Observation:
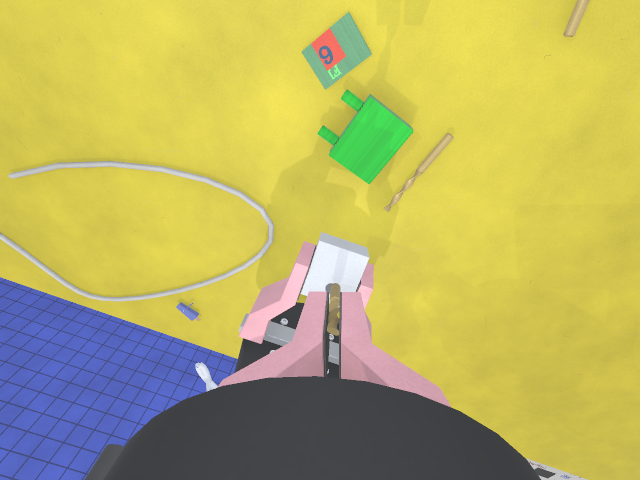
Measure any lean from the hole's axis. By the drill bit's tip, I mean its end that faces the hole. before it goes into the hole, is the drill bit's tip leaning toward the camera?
no
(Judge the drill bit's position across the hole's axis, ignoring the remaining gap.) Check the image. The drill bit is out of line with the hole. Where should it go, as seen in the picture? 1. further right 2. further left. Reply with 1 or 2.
2
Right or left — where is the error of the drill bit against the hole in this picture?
Right
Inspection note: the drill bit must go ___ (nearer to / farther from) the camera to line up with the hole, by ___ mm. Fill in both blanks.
Farther from, 1.9 mm
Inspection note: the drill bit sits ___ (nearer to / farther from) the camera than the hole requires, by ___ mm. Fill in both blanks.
Nearer to, 1.9 mm
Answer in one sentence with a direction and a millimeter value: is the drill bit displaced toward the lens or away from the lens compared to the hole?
It is displaced 1.9 mm toward the lens.
